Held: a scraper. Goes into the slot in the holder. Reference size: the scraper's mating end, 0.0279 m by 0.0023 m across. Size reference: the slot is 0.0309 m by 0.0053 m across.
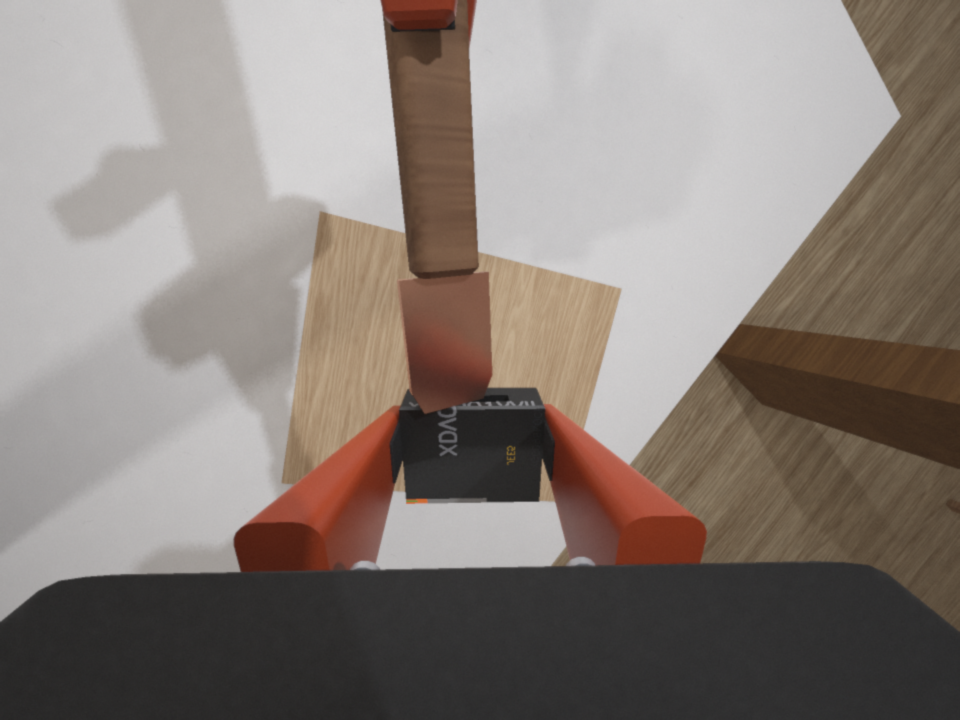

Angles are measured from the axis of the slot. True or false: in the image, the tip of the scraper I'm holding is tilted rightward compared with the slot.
True
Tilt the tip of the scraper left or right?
Left
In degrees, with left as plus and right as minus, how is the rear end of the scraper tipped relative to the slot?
+2.5°
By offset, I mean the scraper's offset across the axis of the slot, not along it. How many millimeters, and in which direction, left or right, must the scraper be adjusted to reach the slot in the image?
3 mm, right
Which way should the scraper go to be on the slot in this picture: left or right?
right
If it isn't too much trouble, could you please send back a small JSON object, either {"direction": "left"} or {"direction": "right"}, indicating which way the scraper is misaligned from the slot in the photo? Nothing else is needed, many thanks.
{"direction": "left"}
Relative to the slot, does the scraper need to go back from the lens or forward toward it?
Back from the lens, 6 mm.
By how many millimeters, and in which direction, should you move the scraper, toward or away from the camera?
6 mm away from the camera
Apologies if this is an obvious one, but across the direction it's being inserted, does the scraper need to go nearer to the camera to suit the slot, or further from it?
further
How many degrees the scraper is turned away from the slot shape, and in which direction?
26.3° counterclockwise
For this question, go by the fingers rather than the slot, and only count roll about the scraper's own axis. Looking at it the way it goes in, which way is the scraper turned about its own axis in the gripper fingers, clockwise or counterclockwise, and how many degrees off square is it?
31.5° counterclockwise
